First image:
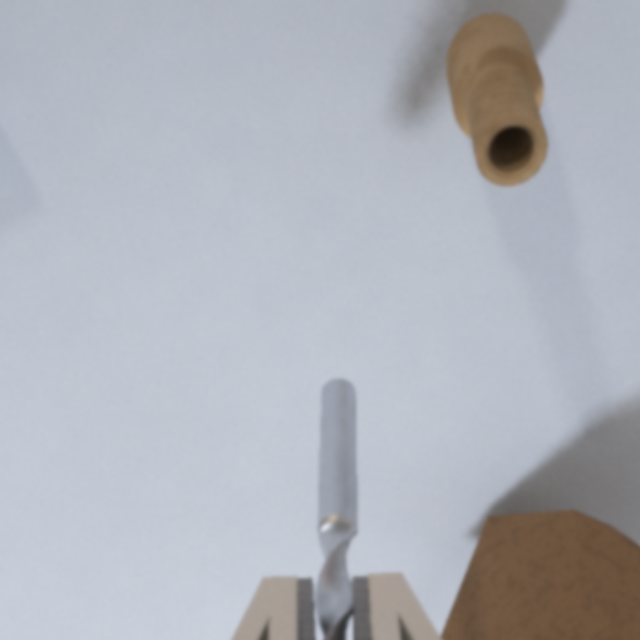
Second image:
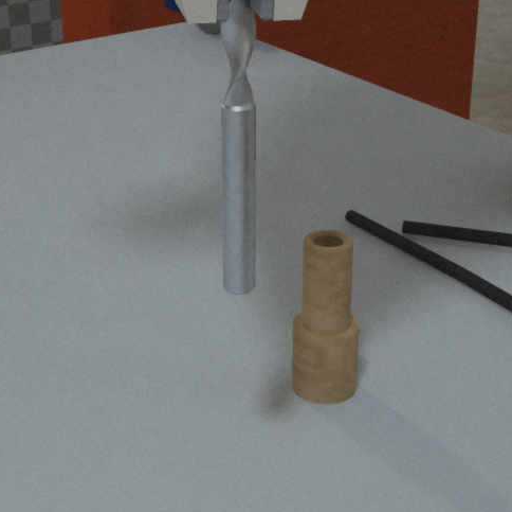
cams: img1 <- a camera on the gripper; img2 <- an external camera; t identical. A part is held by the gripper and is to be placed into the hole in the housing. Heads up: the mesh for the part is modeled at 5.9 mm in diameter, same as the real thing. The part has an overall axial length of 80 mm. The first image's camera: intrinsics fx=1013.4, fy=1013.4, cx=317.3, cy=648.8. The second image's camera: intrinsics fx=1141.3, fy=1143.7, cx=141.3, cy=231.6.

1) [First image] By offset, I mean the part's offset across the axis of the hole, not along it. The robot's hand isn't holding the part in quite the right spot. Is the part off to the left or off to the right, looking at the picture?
It's off to the left.
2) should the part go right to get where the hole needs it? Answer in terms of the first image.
yes
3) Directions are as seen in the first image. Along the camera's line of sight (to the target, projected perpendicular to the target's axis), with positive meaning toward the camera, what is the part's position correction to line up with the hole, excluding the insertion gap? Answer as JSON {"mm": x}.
{"mm": 31.6}
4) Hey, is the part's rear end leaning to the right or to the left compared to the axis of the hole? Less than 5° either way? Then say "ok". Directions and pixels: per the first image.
ok
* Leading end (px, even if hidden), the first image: (338, 391)
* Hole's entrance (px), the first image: (511, 151)
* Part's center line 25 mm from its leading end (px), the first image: (337, 485)
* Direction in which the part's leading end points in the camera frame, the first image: [0.02, -0.75, 0.67]
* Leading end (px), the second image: (239, 288)
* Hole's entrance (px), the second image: (328, 239)
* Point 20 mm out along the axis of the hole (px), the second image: (331, 152)
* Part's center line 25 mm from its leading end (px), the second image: (238, 161)
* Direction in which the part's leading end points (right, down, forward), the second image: [0.04, 0.91, 0.42]
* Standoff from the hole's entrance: 8.5 mm
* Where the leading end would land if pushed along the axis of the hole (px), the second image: (239, 329)
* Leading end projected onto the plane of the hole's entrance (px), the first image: (338, 363)
